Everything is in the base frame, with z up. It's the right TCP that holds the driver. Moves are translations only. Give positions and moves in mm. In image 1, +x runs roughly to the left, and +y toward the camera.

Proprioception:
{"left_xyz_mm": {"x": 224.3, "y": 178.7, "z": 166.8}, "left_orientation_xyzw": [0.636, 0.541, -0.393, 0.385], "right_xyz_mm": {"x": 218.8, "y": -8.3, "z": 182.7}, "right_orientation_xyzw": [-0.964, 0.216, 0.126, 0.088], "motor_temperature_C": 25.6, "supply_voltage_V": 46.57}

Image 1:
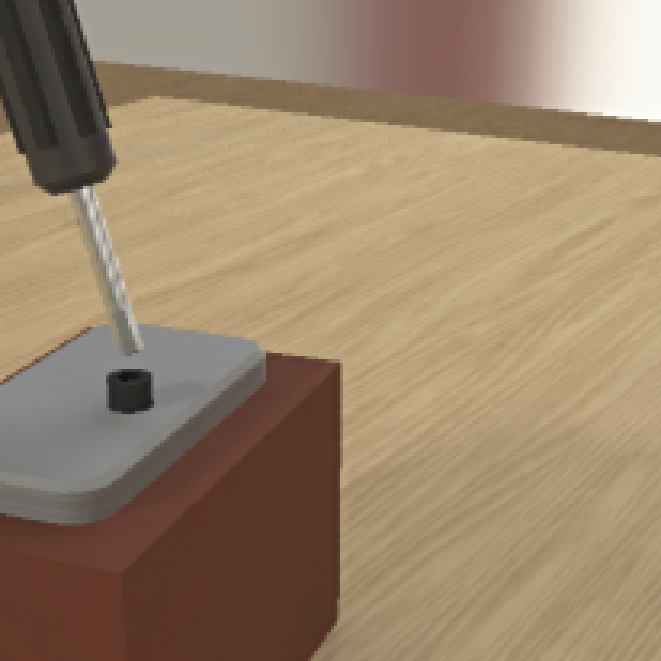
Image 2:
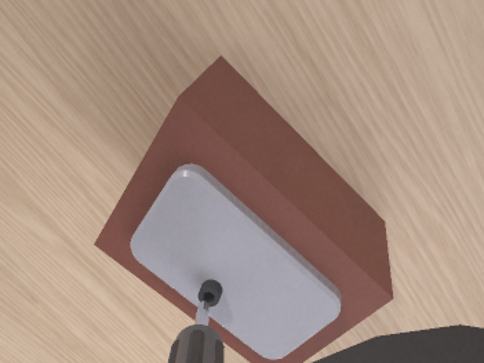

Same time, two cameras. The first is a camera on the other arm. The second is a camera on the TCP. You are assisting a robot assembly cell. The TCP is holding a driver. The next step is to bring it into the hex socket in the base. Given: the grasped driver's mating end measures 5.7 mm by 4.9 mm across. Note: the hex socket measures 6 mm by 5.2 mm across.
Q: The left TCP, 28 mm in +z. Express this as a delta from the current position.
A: {"x": 0.0, "y": 0.0, "z": 28.0}
